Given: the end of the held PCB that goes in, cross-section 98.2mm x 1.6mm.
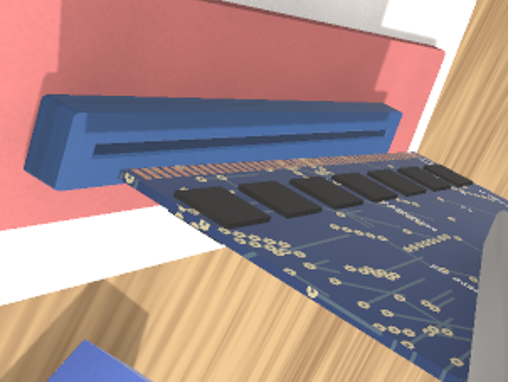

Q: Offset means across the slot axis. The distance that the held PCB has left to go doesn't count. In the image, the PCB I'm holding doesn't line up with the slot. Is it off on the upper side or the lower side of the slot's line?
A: lower
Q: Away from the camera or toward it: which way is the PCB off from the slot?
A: toward
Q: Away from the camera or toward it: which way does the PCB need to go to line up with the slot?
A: away
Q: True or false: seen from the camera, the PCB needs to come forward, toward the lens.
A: False
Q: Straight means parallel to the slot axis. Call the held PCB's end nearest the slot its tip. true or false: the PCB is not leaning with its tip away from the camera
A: false
